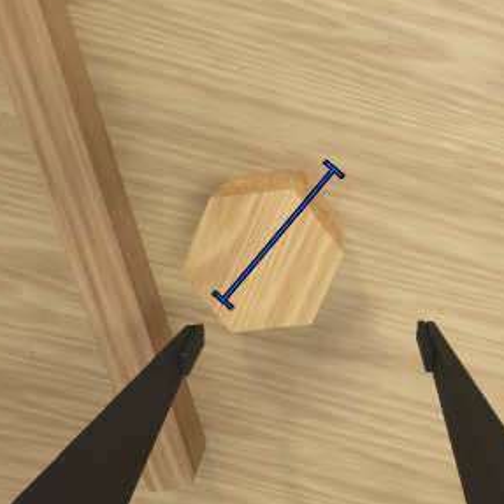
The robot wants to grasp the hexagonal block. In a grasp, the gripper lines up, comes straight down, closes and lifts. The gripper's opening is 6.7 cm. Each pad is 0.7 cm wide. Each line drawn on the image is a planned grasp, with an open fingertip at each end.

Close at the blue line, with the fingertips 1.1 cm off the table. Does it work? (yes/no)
yes
